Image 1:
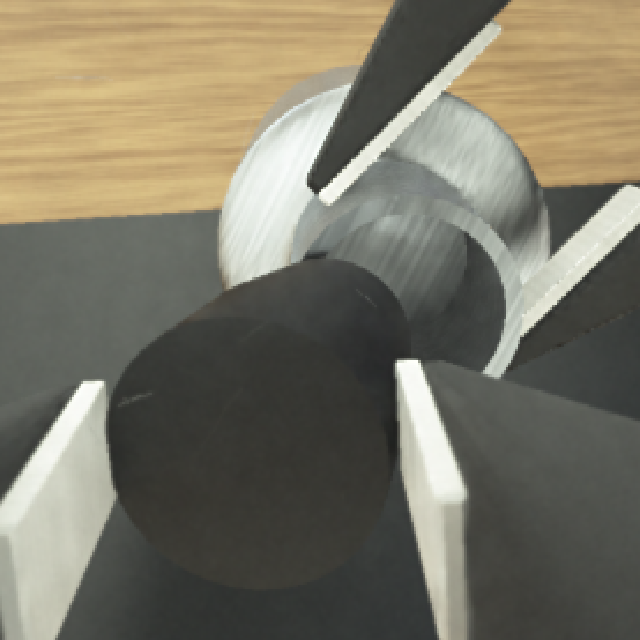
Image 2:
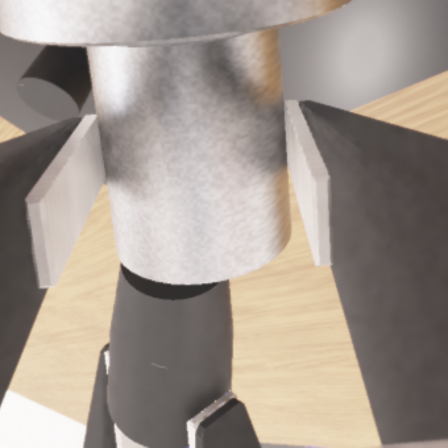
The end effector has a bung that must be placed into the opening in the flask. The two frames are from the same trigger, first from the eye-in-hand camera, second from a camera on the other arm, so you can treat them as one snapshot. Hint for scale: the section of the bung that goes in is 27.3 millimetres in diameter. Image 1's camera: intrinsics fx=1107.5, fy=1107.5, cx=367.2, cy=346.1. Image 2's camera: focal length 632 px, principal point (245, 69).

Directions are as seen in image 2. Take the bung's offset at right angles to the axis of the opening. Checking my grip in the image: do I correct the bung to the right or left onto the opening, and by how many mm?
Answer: Right, 6.5 mm
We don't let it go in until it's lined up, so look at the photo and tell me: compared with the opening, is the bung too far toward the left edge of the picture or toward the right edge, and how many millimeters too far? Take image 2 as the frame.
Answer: Toward the left edge, 6.5 mm
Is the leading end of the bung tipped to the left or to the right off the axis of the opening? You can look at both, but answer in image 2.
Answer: right
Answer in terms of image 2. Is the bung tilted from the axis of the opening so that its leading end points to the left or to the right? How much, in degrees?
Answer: 7° right
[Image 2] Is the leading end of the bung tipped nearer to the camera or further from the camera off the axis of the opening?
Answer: nearer
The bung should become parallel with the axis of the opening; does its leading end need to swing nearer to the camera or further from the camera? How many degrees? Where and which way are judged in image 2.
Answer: 11° further
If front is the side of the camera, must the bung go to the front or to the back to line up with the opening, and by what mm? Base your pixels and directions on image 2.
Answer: To the front, 9.4 mm.
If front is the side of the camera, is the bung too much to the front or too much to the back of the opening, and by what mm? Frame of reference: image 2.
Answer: Too much to the back, 9.4 mm.
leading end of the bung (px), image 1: (327, 340)
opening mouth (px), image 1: (407, 313)
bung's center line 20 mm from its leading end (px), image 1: (291, 391)
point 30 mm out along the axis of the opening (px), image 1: (430, 378)
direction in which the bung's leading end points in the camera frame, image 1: [0.17, -0.30, 0.94]
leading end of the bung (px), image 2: (174, 259)
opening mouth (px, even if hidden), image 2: (204, 232)
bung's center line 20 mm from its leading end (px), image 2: (172, 329)
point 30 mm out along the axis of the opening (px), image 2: (218, 365)
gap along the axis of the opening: 10.5 mm
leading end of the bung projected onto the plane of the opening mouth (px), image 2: (169, 214)
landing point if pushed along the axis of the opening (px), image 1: (326, 320)
